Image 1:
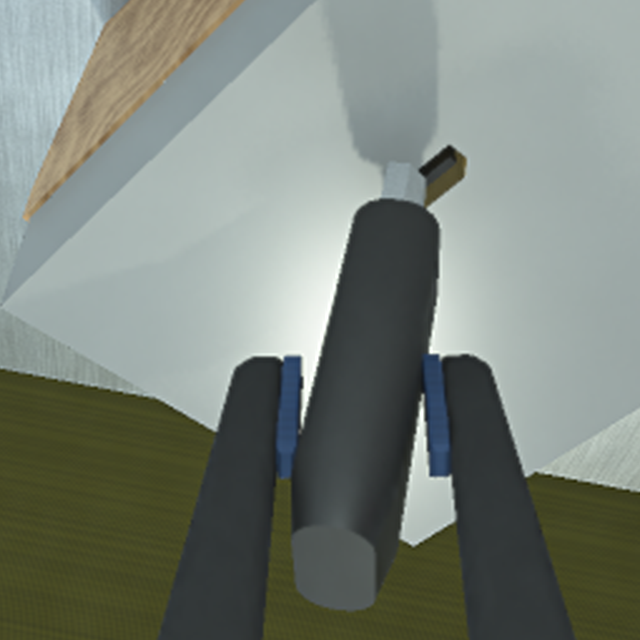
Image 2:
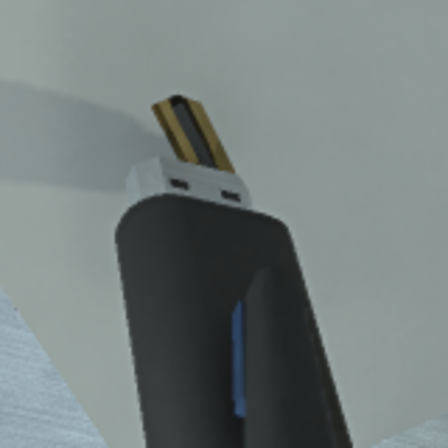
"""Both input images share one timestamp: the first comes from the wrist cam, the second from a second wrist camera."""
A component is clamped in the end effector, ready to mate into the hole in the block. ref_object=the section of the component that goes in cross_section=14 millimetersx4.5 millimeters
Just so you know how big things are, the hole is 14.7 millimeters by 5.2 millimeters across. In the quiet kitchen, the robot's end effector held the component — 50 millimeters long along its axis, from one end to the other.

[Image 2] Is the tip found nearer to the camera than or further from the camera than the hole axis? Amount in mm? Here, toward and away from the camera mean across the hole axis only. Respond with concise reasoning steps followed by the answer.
Image 2: tip at [190, 178], hole at [197, 147]
Image 1: tip at [406, 204], hole at [421, 189]
Let g be the gap along the axis, d the offset away from image 2's camera, and s the offset to the right in image 2
s ≈ -1.8 mm
In image 2 it looks 3.1 mm out along the axis: 0.53 g + 0.85 d + 0.01 s = 3.1
In image 1 it looks -2.0 mm across the axis (right is positive): -0.84 d + 0.54 s = -2.0
Solving: g = 3.9 mm, d = 1.2 mm
Answer: Further, 1.2 mm

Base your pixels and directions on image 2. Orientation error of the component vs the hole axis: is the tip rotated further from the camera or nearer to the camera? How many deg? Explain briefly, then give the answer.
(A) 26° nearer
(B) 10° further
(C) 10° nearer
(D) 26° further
Tip at [190, 178]
20 mm back along its center line: [220, 312]
If it were straight, that would be at [222, 285]
The difference has a component of 28.1 px further from the camera
At about 7.95 px/mm, that's 28.1 / 7.95 = 3.5 mm
Its tail end leans asin(3.5 / 20) = 10° that way, so its tip points nearer to the camera
Answer: C

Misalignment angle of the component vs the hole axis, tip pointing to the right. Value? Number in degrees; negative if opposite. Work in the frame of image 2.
3

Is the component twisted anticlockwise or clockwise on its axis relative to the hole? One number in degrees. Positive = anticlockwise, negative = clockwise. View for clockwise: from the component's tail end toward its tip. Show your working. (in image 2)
Across its tip, its midline runs from [132, 164] to [246, 191]
Matched to the hole, that would run from [166, 136] to [213, 217]
So it's rolled about 44° anticlockwise
Answer: 44

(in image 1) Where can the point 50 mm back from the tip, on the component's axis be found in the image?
[334, 567]

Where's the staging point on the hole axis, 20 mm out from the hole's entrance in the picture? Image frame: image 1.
[430, 298]

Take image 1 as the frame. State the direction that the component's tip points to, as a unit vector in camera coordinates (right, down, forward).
[0.18, -0.66, 0.73]

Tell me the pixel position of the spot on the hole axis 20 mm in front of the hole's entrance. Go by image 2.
[229, 247]

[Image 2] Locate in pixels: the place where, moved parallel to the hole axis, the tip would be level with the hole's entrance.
[185, 160]

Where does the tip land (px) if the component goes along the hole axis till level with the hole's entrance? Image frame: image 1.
[405, 185]

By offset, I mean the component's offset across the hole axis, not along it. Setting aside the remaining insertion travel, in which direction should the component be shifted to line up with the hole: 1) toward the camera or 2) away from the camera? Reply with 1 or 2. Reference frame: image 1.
2

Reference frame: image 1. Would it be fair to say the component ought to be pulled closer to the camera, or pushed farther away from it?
pushed

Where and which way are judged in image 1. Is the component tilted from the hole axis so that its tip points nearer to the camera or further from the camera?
Nearer

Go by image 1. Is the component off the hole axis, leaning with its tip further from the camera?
No
